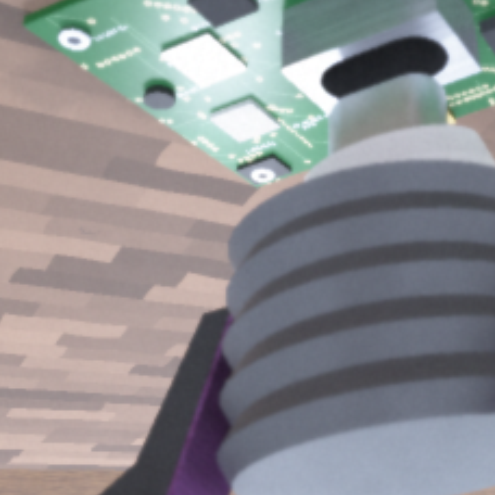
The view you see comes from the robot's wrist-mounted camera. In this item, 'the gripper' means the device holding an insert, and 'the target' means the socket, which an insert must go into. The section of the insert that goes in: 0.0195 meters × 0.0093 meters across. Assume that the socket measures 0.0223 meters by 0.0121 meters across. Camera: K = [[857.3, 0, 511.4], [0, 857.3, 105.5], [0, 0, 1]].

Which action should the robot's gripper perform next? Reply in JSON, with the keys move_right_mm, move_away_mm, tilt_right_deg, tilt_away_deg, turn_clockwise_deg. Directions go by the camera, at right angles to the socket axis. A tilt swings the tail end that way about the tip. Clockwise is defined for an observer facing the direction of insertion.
{"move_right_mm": 0.0, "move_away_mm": 0.0, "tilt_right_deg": 0, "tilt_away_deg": 0, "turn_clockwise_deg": 0}

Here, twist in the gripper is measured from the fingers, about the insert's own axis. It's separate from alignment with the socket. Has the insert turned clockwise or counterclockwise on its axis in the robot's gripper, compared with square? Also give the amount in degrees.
0 deg

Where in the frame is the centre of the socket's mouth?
(384, 70)

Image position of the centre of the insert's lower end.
(386, 100)

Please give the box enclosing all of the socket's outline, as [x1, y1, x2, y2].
[318, 36, 448, 102]

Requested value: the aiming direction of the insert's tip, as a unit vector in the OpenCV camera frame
[-0.14, -0.81, 0.57]

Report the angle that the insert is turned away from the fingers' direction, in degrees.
21

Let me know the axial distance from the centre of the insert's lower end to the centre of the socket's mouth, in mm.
6.1

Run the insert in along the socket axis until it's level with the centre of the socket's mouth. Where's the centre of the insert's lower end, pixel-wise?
(384, 70)
